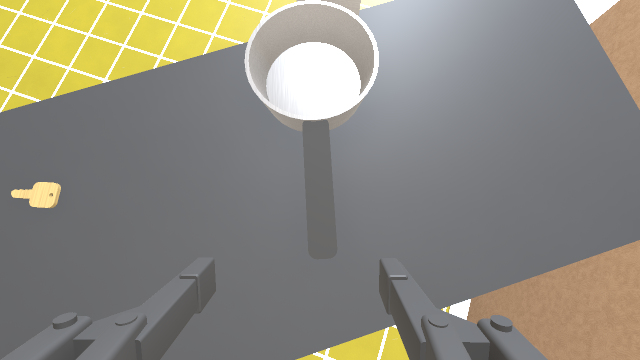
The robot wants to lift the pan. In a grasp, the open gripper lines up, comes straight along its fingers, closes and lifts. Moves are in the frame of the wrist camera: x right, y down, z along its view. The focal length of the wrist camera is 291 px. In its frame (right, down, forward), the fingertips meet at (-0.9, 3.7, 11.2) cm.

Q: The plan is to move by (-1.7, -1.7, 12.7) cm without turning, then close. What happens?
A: A finger hits the pan on the way in.

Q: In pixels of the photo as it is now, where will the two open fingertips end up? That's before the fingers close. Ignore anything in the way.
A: (250, 204) and (327, 204)

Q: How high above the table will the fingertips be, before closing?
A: 3.0 cm

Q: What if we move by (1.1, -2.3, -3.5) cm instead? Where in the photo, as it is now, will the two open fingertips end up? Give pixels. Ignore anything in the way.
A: (209, 230) and (446, 231)

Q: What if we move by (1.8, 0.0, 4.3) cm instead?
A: (279, 248) and (397, 248)
